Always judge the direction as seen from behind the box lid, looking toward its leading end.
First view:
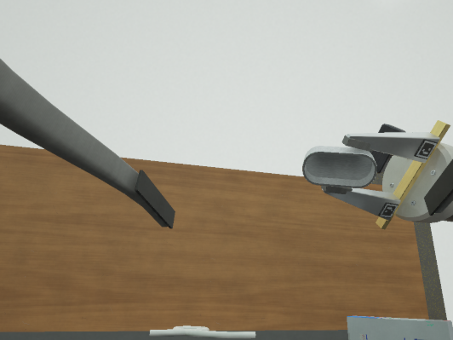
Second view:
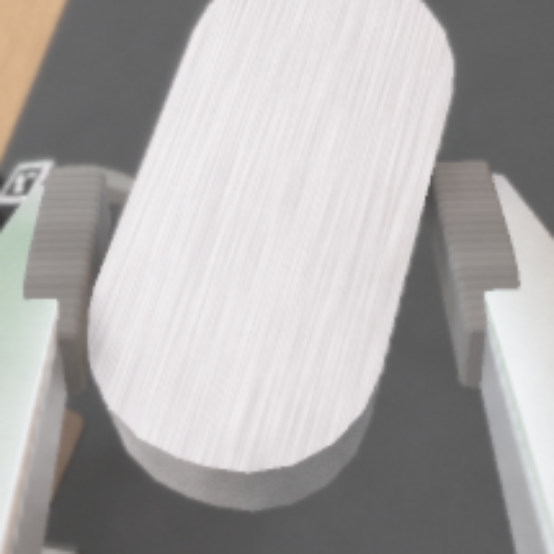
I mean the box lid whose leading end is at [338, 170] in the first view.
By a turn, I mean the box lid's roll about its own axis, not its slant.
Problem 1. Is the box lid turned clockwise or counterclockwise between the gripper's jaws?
clockwise
